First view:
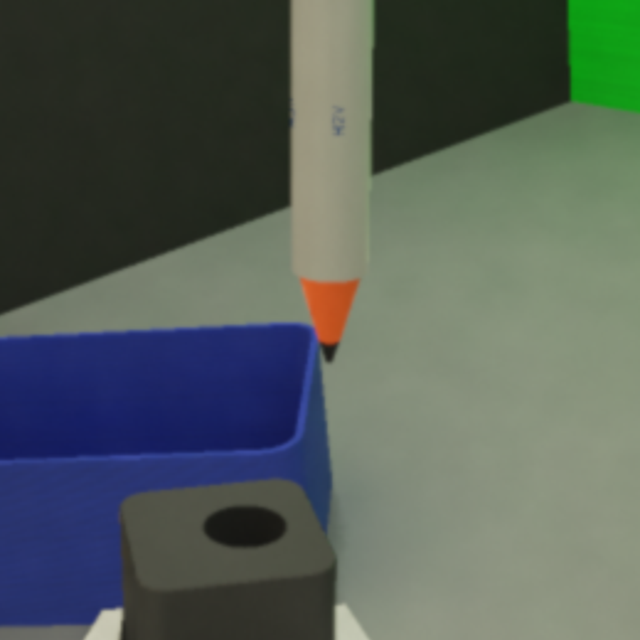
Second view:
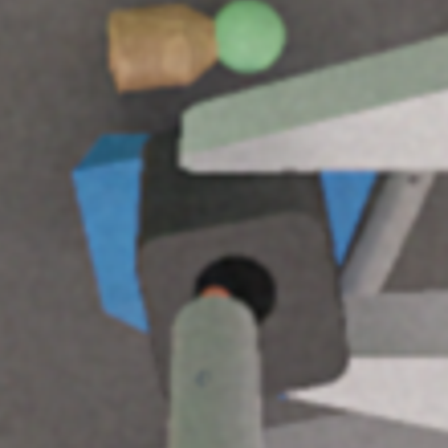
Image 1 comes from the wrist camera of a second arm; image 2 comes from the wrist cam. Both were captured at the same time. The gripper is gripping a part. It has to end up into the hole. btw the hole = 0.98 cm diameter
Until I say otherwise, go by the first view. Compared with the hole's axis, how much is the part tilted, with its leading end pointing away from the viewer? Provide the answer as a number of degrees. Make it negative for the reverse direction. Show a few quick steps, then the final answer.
Leading end at (329, 361)
30 mm back along its center line: (331, 104)
If it were straight, that would be at (331, 104)
The difference has a component of 0.1 px away from the viewer
At about 2.16 px/mm, that's 0.1 / 2.16 = 0.0 mm
Its tail end leans asin(0.0 / 30) = 0° that way
Final answer: 0
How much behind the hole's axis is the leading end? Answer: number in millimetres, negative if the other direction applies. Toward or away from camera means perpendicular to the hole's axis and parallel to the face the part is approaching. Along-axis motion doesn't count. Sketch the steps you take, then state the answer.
The first view: leading end at (329, 361), hole at (245, 526)
The second view: leading end at (214, 288), hole at (235, 294)
Let g be the gap along the axis, d the offset away from the first view's camera, and s the offset to the right in the first view
s ≈ 9.7 mm
In the first view it looks 18.2 mm out along the axis: 0.87 g + 0.5 d - 0.02 s = 18.2
In the second view it looks -2.2 mm across the axis (right is positive): -1.0 d + 0.05 s = -2.2
Solving: g = 19.6 mm, d = 2.7 mm
Final answer: 2.7
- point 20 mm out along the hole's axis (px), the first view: (243, 367)
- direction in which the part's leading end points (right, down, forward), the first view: [0.01, 0.96, 0.29]
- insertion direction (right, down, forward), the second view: [-0.03, -0.27, 0.96]
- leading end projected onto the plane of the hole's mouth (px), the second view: (213, 215)
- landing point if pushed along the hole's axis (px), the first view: (327, 515)
